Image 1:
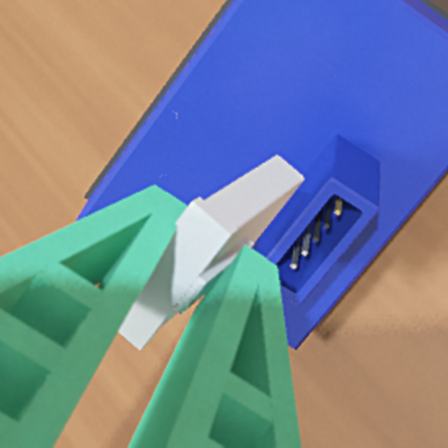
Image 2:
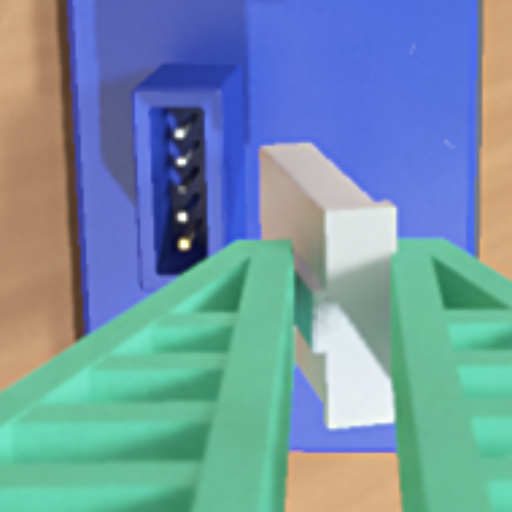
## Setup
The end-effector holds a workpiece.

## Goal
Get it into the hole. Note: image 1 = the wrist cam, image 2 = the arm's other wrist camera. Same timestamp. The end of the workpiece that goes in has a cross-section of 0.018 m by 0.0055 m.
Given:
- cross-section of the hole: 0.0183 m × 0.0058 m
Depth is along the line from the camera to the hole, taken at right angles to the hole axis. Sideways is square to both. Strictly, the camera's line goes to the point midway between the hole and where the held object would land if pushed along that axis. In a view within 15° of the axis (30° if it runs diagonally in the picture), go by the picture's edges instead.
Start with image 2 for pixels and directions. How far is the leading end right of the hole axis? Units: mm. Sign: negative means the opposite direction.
+11.5

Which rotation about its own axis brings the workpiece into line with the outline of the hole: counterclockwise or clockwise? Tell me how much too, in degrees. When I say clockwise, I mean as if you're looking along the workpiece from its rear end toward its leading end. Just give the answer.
0°

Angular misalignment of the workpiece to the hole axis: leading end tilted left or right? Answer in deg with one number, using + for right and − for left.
-17

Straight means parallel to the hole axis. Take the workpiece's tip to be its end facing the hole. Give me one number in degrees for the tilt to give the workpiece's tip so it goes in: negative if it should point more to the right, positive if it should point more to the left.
-17°

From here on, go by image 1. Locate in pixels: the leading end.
[256, 210]

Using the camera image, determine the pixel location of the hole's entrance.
[314, 244]

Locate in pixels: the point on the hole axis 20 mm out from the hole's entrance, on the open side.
[304, 319]

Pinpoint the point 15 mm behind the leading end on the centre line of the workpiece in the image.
[214, 241]

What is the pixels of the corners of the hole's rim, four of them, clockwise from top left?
[333, 192], [364, 212], [296, 294], [266, 276]

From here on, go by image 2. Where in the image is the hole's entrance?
[179, 192]

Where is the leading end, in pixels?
[286, 230]

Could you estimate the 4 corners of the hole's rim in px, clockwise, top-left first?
[148, 105], [204, 106], [209, 277], [155, 276]

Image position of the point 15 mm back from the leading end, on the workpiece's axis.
[322, 272]

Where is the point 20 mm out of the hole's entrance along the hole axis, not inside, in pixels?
[144, 241]

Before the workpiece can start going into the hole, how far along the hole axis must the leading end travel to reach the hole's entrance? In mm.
5.5 mm

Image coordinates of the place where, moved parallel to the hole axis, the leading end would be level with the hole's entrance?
[292, 217]

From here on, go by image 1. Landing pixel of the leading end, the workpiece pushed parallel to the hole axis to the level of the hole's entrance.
[261, 193]

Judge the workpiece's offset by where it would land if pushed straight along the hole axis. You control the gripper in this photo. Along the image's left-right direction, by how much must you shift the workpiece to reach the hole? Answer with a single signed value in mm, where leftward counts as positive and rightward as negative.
-9.7 mm

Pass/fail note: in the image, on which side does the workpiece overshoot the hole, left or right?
Left
